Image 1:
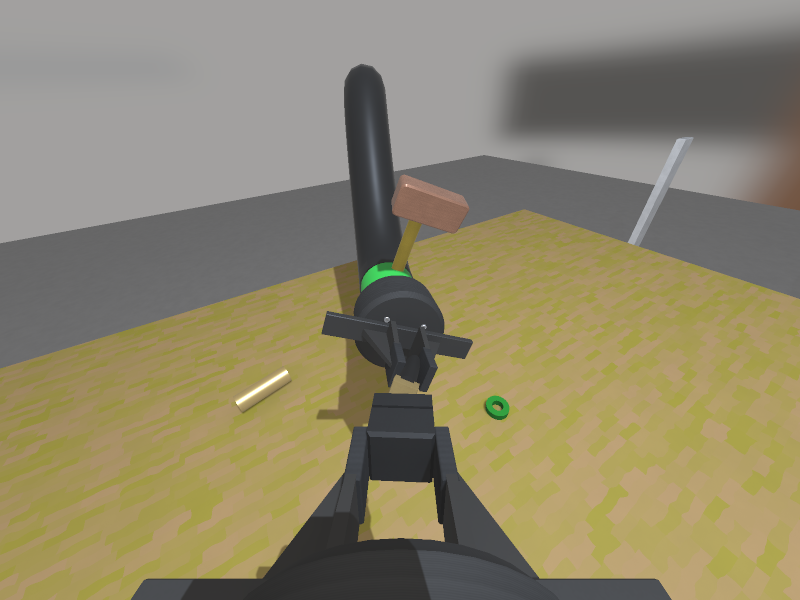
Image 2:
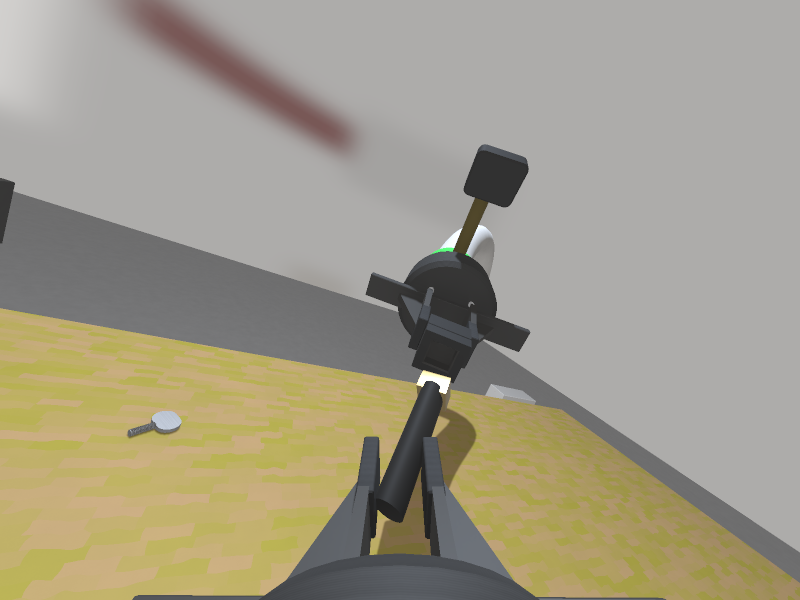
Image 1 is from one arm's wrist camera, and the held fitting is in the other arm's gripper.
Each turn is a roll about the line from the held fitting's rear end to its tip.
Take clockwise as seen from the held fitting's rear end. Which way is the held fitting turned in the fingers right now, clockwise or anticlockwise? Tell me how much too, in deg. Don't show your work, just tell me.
Anticlockwise, 6 degrees
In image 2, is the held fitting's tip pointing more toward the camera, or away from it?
Away
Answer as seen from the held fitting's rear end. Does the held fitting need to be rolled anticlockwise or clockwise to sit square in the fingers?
Clockwise
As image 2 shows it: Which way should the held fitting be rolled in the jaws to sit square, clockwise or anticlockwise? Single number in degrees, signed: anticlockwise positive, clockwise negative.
-6
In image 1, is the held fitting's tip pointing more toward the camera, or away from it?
Toward
